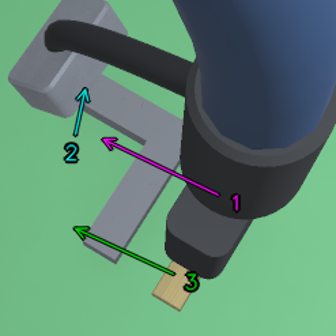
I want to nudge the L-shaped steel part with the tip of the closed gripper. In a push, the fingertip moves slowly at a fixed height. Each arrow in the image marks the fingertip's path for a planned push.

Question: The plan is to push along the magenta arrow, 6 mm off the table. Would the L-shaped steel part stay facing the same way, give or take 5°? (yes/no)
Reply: yes

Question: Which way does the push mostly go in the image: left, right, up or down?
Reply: left

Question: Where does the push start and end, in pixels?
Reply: From (218, 195) to (103, 139)
